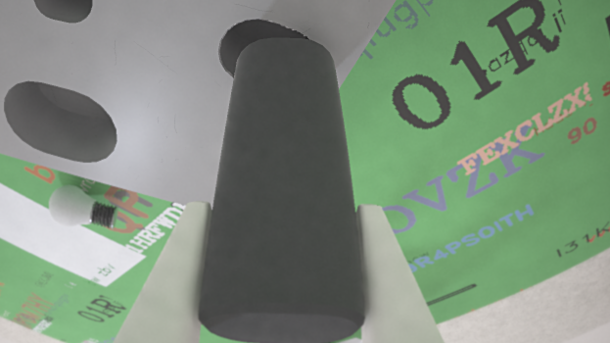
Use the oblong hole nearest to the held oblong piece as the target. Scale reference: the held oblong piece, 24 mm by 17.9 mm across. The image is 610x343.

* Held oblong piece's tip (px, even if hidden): (285, 67)
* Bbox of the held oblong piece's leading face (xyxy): [241, 39, 329, 92]
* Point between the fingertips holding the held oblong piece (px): (283, 213)
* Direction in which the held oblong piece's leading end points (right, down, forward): [0.05, -0.80, 0.60]
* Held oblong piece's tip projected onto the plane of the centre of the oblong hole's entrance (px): (285, 61)

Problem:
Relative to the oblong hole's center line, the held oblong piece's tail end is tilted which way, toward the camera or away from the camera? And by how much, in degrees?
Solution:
Away, 3°

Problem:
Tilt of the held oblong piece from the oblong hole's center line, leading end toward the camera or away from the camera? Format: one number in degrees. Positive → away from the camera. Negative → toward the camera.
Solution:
-3

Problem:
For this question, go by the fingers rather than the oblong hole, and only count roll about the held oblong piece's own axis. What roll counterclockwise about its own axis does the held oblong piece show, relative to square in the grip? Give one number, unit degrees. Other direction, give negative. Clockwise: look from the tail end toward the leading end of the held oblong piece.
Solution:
0

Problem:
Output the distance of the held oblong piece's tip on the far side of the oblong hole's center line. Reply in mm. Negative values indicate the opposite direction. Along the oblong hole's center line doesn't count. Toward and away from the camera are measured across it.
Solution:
1.1

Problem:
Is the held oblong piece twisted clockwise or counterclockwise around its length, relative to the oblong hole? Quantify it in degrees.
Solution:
Counterclockwise, 23°

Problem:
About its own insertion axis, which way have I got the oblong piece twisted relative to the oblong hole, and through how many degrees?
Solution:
Counterclockwise, through 23 degrees.

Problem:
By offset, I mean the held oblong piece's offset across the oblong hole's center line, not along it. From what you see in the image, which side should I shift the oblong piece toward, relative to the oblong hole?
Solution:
The left

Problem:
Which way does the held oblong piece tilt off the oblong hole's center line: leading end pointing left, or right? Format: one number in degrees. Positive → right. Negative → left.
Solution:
1
